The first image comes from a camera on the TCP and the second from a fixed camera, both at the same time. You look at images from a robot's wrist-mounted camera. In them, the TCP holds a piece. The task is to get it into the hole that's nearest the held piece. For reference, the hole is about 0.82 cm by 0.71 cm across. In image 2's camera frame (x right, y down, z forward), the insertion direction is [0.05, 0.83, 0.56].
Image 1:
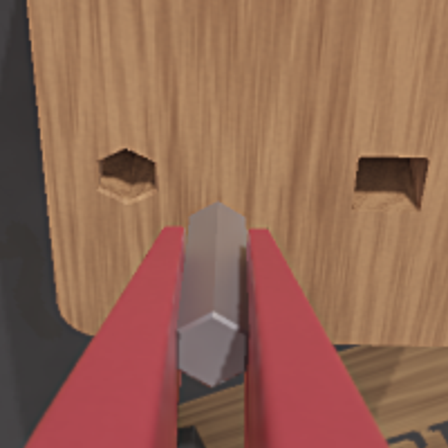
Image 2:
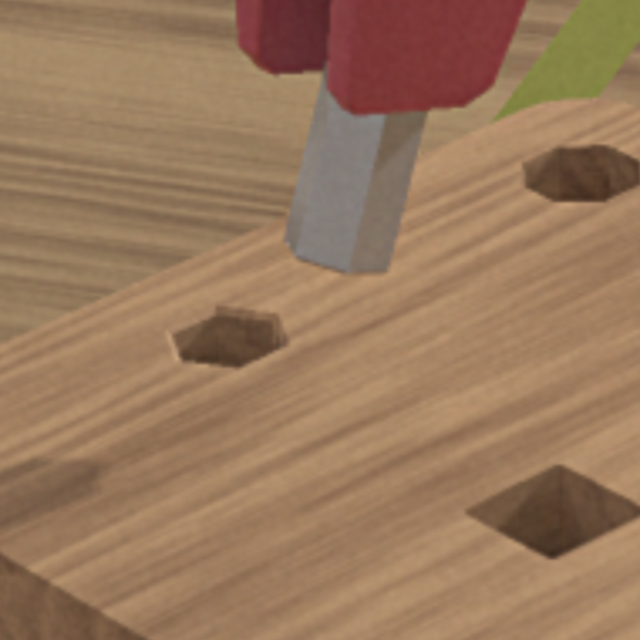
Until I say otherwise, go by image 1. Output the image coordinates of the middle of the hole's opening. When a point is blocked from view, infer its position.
[126, 177]
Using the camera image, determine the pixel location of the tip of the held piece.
[217, 230]
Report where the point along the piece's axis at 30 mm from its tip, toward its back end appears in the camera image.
[212, 338]
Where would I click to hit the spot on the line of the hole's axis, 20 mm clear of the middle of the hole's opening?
[111, 287]
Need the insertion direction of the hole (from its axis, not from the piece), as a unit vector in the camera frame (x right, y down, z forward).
[0.01, -0.64, 0.77]
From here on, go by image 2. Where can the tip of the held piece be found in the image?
[334, 260]
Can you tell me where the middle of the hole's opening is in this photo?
[227, 336]
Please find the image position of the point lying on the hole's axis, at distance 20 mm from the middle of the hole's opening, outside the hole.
[211, 73]
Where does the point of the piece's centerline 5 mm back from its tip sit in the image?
[352, 188]
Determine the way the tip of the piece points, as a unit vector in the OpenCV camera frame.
[-0.23, 0.91, 0.33]
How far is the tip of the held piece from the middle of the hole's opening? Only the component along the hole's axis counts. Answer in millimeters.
10 mm
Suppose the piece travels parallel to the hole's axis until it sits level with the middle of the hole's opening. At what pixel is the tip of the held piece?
[341, 394]
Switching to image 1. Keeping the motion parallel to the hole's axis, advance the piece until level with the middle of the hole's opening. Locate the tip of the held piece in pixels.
[218, 178]
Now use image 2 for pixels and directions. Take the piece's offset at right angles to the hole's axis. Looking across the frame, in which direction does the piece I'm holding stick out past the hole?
To the right.
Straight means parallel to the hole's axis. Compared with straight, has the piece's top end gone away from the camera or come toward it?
Away
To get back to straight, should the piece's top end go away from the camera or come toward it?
Toward
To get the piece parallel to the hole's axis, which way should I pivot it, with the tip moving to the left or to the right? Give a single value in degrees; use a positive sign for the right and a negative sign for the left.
16.1
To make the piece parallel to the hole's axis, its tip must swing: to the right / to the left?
Right
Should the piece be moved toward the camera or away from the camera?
away from the camera
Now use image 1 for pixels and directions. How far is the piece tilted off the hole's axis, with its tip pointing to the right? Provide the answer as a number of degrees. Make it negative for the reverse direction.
1.7
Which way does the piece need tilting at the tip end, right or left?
Left
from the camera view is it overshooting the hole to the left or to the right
to the right
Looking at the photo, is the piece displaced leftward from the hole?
No
